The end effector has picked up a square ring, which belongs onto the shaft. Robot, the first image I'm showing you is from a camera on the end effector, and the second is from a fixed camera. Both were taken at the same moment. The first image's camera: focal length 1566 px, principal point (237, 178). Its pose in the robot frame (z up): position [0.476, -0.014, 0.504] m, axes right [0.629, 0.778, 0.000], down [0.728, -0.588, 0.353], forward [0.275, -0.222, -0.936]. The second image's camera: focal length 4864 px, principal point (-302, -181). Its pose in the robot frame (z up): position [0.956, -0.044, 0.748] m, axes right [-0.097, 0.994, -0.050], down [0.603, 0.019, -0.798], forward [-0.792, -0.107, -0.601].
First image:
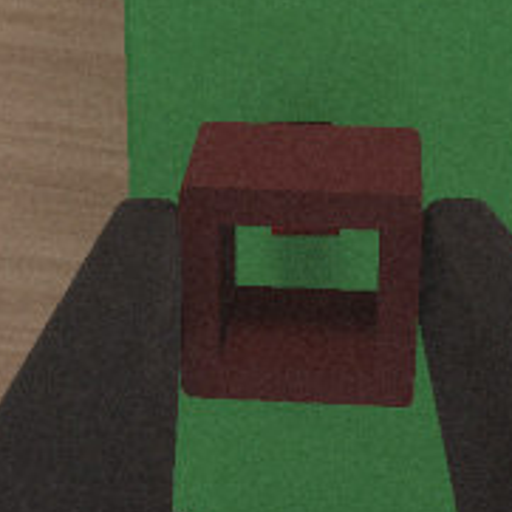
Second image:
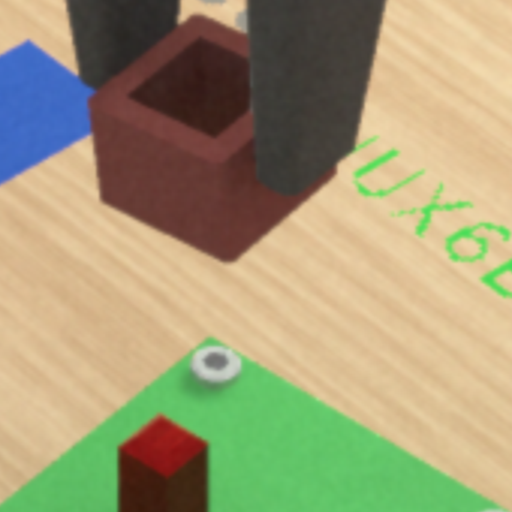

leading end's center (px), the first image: (307, 223)
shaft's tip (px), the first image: (306, 210)
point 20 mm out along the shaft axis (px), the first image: (314, 282)
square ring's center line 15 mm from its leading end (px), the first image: (298, 297)
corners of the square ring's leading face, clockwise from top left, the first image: (198, 119), (421, 126), (411, 323), (201, 314)
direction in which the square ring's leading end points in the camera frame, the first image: [0.09, -0.40, 0.91]
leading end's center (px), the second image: (218, 188)
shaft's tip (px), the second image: (163, 435)
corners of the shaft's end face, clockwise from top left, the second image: (136, 436), (161, 415), (191, 433), (166, 454)
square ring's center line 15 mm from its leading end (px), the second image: (207, 89)
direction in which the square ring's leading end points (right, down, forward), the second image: [0.15, 0.81, 0.57]
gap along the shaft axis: 31.2 mm
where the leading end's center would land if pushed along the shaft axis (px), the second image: (214, 381)
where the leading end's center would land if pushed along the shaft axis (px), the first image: (296, 118)
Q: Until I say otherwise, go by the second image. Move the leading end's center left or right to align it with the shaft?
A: left
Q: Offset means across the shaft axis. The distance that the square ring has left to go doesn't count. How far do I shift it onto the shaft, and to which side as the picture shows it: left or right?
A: 6.0 mm to the left
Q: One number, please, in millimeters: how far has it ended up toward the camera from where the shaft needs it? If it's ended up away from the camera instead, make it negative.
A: -9.4 mm
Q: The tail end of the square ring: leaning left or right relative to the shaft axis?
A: left
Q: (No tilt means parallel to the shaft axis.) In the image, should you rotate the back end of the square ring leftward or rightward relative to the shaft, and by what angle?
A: Rightward, 6°
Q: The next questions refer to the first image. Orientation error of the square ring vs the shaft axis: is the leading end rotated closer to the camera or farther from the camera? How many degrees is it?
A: closer, 2°
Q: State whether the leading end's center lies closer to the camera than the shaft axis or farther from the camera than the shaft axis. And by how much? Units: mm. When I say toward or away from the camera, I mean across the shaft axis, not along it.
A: closer, 11.2 mm
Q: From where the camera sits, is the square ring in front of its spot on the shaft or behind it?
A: in front
